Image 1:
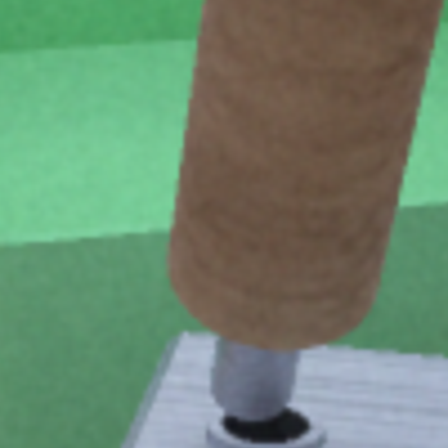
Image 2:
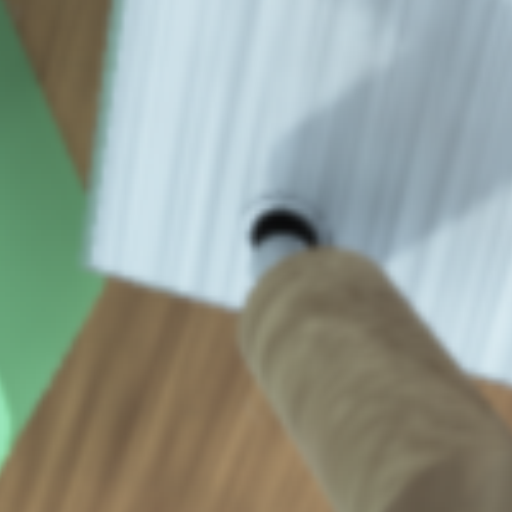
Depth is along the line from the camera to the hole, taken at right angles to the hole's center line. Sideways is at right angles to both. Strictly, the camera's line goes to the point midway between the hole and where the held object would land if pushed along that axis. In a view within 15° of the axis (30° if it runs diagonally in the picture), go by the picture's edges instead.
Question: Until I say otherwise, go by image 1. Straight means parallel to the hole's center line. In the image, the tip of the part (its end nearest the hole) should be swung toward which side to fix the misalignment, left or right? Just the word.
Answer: right
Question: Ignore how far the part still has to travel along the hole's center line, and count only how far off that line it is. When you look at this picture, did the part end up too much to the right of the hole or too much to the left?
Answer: left
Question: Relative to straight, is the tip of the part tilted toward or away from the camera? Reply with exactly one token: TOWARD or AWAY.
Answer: AWAY
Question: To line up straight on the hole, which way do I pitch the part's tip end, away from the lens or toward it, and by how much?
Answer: Toward the lens, 26°
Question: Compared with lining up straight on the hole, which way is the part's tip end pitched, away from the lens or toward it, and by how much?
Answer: Away from the lens, 26°
